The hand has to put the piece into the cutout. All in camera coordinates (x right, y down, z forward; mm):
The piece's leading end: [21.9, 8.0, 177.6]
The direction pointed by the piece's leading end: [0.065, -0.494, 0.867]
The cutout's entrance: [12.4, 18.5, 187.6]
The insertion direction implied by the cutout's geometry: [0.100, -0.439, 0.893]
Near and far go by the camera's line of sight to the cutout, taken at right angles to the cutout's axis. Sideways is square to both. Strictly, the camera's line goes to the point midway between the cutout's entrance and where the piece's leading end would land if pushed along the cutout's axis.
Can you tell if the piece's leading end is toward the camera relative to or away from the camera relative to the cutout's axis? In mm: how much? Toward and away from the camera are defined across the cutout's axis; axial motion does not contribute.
Toward, 13.8 mm
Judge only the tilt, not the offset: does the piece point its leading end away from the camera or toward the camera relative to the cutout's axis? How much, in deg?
Toward, 4°
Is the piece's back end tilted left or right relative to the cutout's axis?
Right
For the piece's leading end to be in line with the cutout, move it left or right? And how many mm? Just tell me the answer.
Left, 10.1 mm
